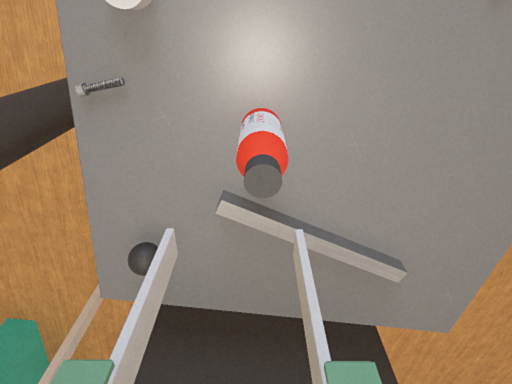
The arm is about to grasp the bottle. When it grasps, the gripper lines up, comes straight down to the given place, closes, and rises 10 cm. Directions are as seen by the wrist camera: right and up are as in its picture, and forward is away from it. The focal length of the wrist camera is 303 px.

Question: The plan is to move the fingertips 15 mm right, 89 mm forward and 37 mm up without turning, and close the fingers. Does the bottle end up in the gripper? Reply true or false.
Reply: true
